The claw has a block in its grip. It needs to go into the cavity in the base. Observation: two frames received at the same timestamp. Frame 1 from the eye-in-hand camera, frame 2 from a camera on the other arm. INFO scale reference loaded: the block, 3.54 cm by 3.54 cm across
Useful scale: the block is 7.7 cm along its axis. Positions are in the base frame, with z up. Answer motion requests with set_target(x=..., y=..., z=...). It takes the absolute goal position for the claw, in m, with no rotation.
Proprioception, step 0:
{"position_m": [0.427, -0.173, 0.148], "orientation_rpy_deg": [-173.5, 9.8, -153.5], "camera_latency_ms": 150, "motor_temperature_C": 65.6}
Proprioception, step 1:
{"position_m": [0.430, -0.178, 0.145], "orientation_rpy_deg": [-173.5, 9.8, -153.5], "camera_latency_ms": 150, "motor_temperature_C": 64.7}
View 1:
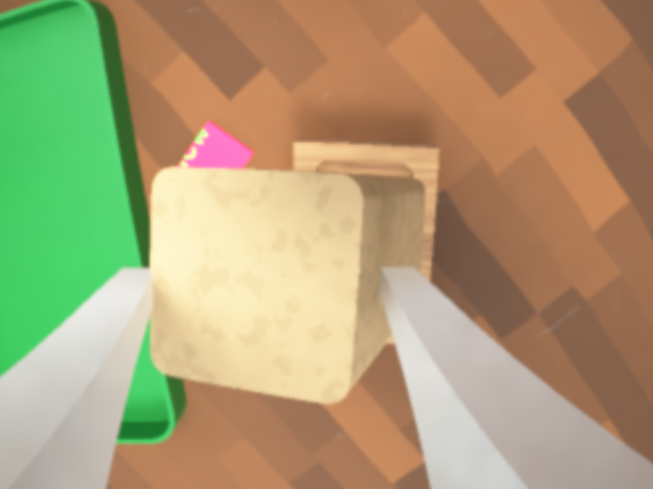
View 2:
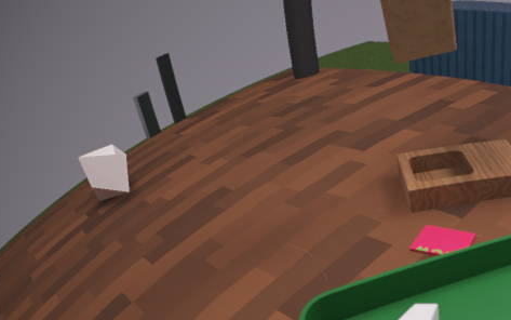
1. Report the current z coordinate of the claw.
0.145
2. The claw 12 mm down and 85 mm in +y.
set_target(x=0.430, y=-0.093, z=0.133)
